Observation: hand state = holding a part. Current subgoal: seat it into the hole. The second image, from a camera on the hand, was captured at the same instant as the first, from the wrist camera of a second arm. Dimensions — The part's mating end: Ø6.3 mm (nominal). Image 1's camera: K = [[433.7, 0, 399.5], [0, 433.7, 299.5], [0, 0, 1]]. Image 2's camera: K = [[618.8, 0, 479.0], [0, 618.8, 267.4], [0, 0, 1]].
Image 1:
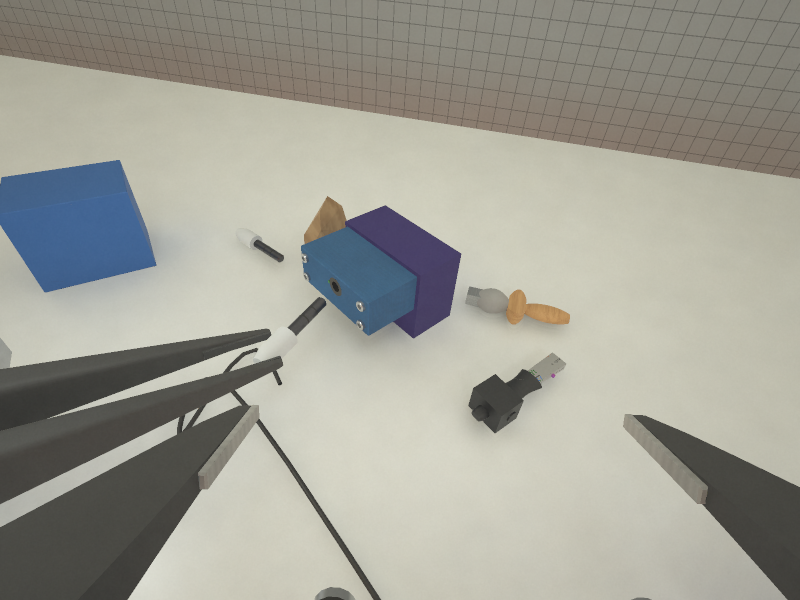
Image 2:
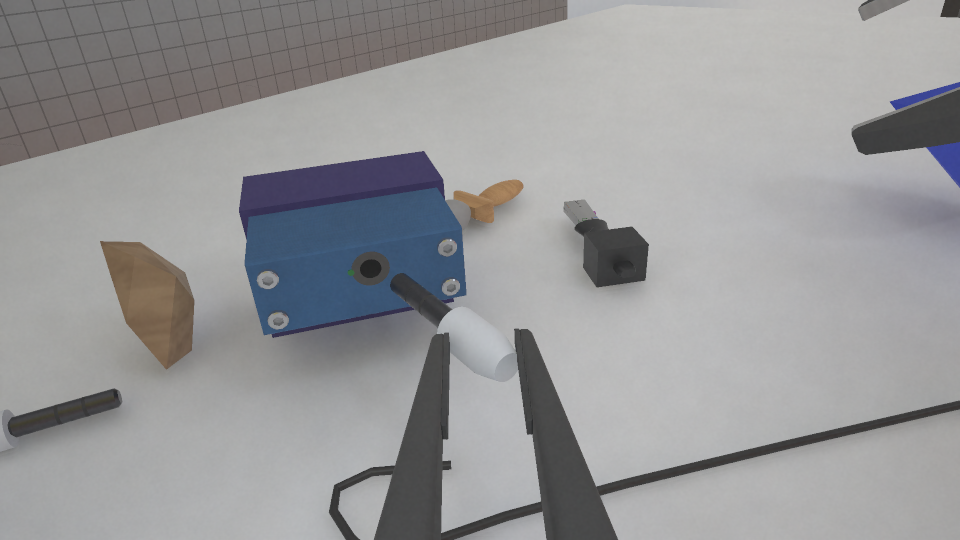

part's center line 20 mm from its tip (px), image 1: x=300, y=323
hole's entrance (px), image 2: x=370, y=268
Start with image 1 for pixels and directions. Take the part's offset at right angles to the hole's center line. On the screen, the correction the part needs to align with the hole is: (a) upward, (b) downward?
(a) upward
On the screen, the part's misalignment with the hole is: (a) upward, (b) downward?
(b) downward
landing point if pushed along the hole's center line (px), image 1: x=342, y=291
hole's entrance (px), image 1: x=335, y=286
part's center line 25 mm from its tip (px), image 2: x=445, y=319
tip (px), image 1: x=322, y=300
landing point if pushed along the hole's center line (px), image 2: x=390, y=261
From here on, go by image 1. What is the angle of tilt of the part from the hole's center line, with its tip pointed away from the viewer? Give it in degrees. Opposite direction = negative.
14
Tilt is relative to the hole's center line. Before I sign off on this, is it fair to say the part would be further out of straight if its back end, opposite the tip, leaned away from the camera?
No
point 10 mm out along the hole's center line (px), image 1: x=320, y=294
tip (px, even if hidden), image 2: x=398, y=281
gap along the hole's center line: 13.2 mm
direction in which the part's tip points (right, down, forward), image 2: [-0.59, -0.38, 0.71]
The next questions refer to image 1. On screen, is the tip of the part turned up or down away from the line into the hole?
up
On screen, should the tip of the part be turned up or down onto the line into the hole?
down
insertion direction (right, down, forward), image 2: [-0.28, -0.46, 0.84]
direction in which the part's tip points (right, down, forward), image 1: [0.46, -0.58, 0.67]
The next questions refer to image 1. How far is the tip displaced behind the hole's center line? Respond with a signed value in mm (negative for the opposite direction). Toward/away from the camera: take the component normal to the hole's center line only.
-5.4
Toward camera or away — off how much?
5.4 mm toward the camera.
